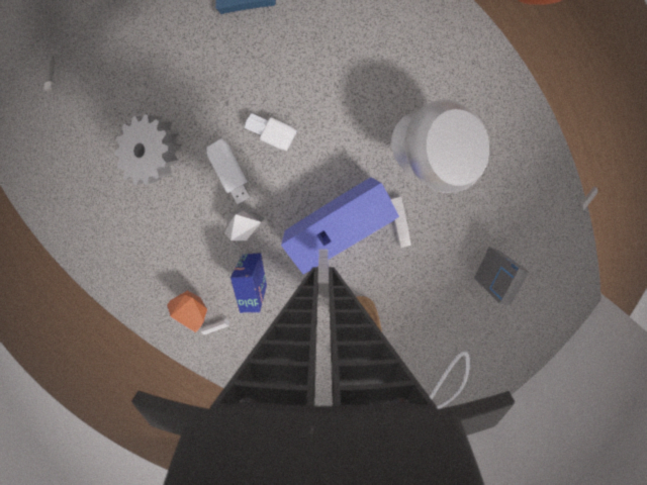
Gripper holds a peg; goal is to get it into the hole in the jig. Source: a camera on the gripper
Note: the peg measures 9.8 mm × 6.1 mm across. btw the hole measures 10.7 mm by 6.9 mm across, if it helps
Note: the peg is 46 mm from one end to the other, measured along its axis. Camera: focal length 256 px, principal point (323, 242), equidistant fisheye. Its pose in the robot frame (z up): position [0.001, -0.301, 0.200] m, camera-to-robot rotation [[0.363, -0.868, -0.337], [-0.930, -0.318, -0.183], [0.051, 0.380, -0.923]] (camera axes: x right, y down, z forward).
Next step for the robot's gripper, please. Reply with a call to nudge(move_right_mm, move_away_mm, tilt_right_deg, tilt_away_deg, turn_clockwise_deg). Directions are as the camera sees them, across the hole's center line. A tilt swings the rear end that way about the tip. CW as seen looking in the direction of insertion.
nudge(2.0, -9.2, 3, 1, -33)
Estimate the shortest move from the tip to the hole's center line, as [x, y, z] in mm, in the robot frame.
[9.0, 2.6, 0.0]
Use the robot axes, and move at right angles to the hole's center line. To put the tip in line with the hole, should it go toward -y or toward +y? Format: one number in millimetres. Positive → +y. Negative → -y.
2.6
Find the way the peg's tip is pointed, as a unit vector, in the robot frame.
[0.01, -0.05, -1.00]
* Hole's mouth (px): (323, 238)
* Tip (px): (323, 255)
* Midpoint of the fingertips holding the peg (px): (323, 275)
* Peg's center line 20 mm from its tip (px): (323, 268)
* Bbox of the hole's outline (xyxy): [315, 229, 332, 246]
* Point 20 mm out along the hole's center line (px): (325, 249)
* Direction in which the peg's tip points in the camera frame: [0.00, -0.37, 0.93]
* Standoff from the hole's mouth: 8.2 mm
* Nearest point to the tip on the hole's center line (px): (324, 242)
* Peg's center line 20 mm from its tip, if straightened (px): (325, 268)
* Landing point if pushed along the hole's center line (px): (322, 250)
